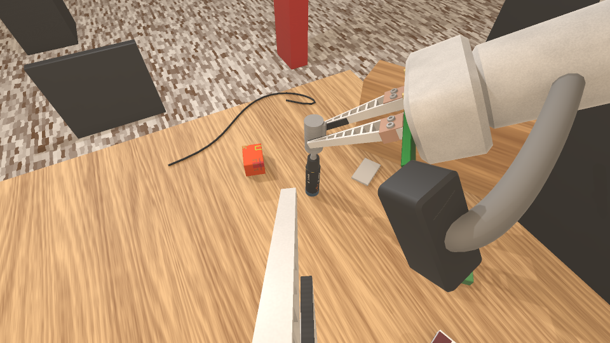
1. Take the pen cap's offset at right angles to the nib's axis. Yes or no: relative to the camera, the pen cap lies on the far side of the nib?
No

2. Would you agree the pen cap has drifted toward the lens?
Yes
